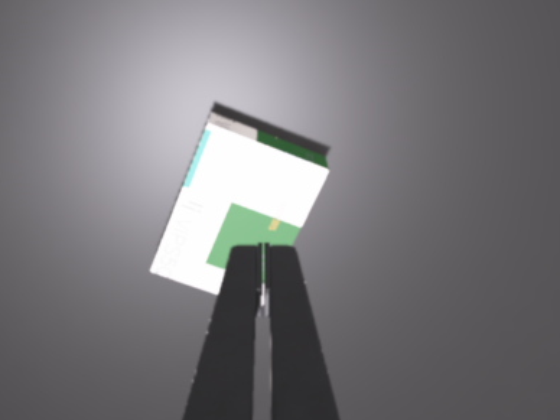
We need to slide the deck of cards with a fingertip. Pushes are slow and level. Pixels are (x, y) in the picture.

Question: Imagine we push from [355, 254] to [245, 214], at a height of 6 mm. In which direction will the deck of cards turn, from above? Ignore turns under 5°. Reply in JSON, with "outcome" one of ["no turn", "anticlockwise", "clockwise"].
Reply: {"outcome": "no turn"}
